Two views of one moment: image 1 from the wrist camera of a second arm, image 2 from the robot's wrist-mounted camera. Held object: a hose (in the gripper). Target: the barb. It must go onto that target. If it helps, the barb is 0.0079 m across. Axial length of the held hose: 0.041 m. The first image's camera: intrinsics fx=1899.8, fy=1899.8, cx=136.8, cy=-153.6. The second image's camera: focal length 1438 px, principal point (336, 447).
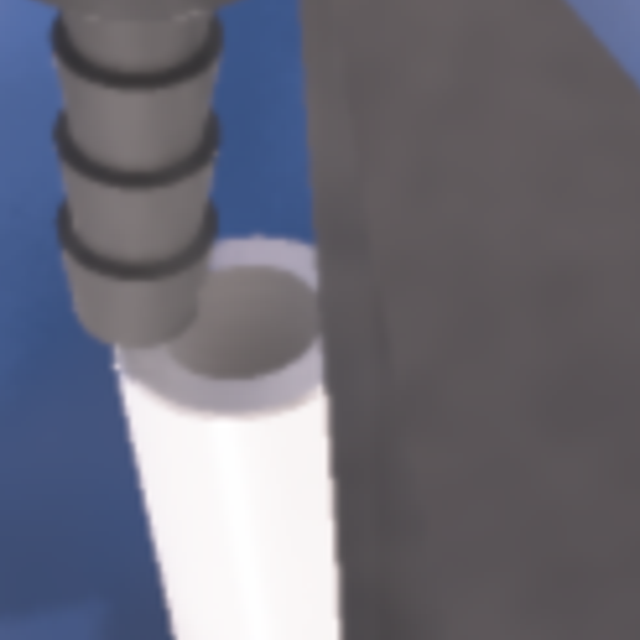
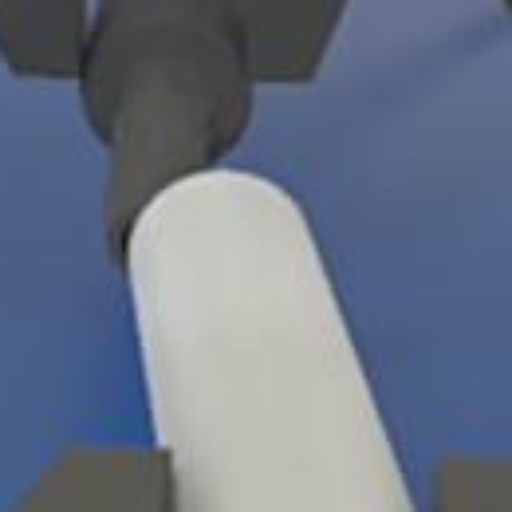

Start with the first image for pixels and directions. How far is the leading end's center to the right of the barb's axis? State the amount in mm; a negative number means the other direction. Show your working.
Leading end at (241, 320), barb at (137, 302)
Gap along the axis ≈ 1.2 mm
Pushed straight on, it lands at (242, 303)
Its miss has a component of 105.3 px to the right
Scale that way ≈ 19.99 px/mm
Offset = 105.3 / 19.99 = 5.3 mm
Answer: 5.3
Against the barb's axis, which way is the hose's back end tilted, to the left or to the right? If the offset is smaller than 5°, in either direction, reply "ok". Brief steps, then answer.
Leading end at (241, 320)
20 mm back along its center line: (288, 592)
If it were straight, that would be at (231, 572)
The difference has a component of 56.9 px to the right
At about 17.98 px/mm, that's 56.9 / 17.98 = 3.2 mm
Its back end leans asin(3.2 / 20) = 9° that way, so its leading end points to the left
Answer: Right
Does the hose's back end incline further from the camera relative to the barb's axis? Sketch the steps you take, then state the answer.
Leading end at (241, 320)
20 mm back along its center line: (288, 592)
If it were straight, that would be at (231, 572)
The difference has a component of 21.8 px nearer to the camera
At about 15.54 px/mm, that's 21.8 / 15.54 = 1.4 mm
Its back end leans asin(1.4 / 20) = 4° that way, so its leading end points further from the camera
Answer: No
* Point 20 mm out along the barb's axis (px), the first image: (137, 557)
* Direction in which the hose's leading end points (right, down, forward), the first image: [-0.16, -0.87, -0.47]
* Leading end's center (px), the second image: (219, 253)
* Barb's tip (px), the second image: (148, 244)
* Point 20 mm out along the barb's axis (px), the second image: (126, 415)
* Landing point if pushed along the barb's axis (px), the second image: (220, 244)
